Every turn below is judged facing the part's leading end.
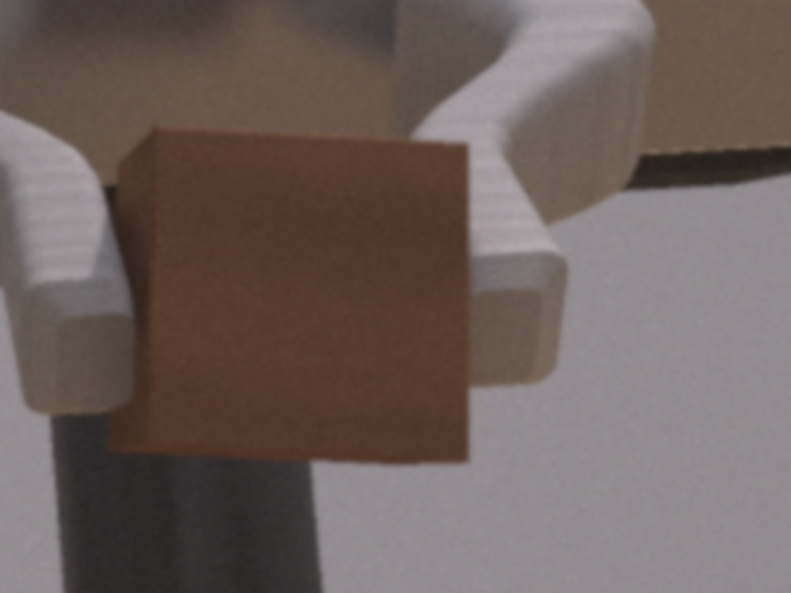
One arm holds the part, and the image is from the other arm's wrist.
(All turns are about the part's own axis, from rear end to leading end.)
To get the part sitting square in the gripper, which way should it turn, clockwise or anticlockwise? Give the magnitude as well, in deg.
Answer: Anticlockwise, 6°
